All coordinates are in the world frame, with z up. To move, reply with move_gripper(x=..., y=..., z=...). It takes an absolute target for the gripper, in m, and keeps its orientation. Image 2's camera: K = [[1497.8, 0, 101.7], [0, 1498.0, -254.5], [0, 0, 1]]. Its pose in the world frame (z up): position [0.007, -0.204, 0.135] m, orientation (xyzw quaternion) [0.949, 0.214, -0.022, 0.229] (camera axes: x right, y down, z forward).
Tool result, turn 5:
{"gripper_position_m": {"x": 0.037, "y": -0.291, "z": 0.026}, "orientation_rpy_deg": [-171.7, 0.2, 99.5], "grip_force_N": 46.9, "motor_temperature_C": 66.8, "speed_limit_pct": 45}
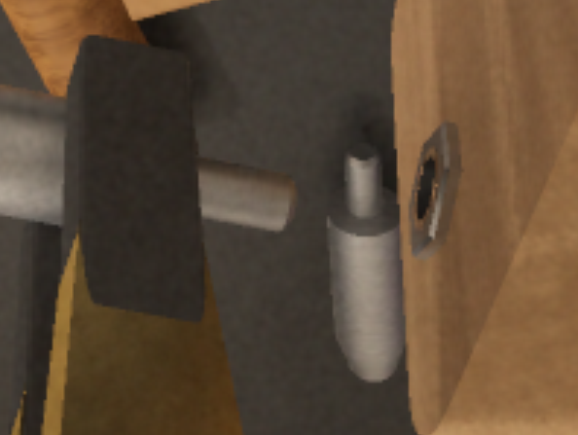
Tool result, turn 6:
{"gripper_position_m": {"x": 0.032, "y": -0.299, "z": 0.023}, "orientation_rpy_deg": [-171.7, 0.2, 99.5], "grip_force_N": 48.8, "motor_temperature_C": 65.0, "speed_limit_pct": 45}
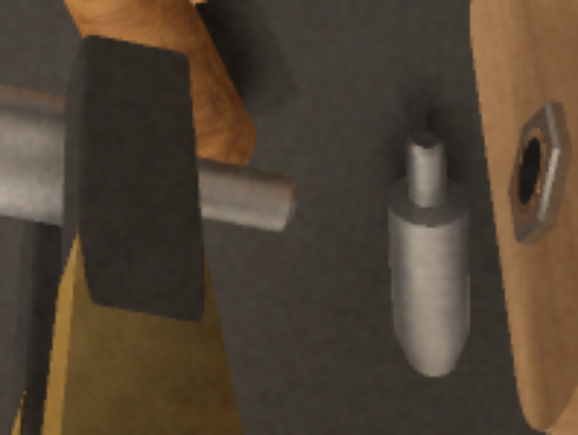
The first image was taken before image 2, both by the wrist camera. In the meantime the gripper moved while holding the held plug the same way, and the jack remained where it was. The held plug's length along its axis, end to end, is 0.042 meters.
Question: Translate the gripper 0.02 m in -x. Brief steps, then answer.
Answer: Now at {"x": 0.032, "y": -0.299, "z": 0.023}
Move by {"x": -0.020, "y": 0.000, "z": 0.000}
x: 0.032 - 0.020 = 0.012
y: -0.299 + 0.000 = -0.299
z: 0.023 + 0.000 = 0.023
=> move_gripper(x=0.012, y=-0.299, z=0.023)
